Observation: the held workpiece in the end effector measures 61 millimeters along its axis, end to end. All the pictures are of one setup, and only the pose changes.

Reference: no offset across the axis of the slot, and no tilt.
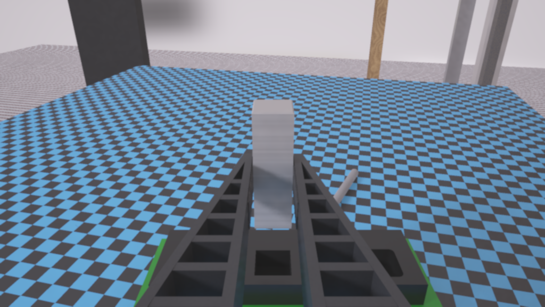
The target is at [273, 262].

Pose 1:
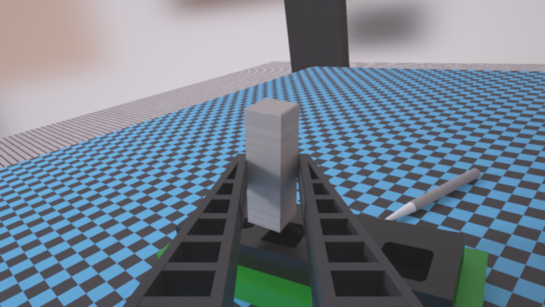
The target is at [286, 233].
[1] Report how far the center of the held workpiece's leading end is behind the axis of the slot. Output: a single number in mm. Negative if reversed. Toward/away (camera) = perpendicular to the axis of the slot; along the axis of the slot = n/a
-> +4.4
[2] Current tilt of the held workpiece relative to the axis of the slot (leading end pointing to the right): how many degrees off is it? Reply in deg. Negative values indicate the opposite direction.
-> -7.0
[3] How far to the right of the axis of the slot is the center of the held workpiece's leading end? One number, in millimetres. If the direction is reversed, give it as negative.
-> -6.0
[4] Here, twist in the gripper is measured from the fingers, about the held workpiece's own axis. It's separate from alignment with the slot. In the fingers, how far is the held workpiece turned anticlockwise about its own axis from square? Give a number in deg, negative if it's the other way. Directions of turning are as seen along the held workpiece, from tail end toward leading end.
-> -28.7
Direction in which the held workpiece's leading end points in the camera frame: [0.00, 0.90, 0.43]

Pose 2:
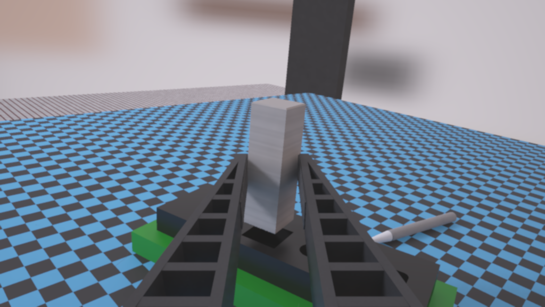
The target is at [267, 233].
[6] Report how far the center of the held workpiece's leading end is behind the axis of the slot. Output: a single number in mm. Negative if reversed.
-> -0.7
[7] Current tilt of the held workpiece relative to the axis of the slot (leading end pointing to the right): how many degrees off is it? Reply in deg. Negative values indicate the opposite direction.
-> +0.1
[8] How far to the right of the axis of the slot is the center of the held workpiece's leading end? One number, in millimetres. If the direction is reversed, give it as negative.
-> +0.1
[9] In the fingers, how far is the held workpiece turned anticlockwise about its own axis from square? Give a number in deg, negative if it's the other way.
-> -31.6
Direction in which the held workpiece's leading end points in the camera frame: [-0.08, 0.95, 0.31]

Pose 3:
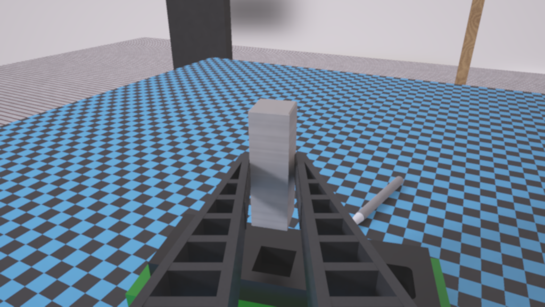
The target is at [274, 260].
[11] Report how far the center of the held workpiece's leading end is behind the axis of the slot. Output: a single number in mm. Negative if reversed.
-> +8.0
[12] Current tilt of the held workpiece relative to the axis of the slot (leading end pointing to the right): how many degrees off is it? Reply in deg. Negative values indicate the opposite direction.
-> 0.0
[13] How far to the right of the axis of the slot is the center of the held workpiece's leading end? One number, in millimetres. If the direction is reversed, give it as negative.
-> -0.7
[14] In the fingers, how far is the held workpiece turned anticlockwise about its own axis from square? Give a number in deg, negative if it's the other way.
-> -13.8
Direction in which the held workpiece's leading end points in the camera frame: [0.00, 0.90, 0.43]

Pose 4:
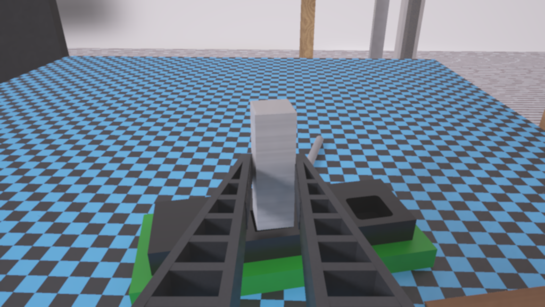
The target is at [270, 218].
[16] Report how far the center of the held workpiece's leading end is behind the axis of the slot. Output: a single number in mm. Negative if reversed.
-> -11.4
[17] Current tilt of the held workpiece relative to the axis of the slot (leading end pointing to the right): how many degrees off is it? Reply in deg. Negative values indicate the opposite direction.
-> 0.0
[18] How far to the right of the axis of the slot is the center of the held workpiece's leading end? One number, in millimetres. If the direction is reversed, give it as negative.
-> +1.4
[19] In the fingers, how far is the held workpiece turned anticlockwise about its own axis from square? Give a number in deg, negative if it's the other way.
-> +9.6
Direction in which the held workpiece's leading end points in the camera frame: [0.00, 0.90, 0.43]

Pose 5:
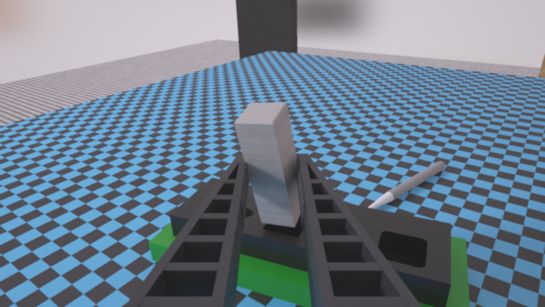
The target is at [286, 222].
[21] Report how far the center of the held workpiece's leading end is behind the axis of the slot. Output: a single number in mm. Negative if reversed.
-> +0.9
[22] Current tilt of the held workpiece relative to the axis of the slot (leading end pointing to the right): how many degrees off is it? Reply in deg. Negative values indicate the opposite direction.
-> +8.5
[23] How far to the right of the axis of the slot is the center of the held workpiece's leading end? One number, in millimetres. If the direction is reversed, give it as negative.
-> -1.6
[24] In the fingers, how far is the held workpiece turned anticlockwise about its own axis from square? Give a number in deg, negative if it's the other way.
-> -20.2
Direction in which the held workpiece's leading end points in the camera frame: [0.18, 0.82, 0.55]
